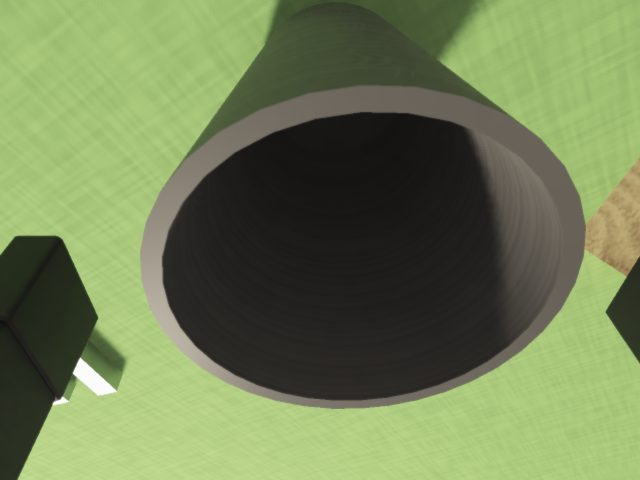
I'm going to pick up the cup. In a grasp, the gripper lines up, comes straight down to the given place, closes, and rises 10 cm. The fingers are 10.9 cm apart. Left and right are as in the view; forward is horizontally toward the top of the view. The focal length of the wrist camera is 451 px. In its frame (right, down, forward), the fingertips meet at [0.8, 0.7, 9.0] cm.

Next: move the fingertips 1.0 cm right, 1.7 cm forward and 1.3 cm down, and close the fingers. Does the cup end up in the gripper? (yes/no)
yes

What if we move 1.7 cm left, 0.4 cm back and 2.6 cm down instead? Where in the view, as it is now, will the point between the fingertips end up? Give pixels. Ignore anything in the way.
[280, 217]

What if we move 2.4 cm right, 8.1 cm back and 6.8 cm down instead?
[389, 300]

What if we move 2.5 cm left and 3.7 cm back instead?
[253, 385]

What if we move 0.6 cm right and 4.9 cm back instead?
[371, 407]

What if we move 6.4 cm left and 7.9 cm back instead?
[137, 464]

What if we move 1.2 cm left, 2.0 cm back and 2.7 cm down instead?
[301, 260]

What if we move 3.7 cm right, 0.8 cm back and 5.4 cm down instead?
[461, 170]
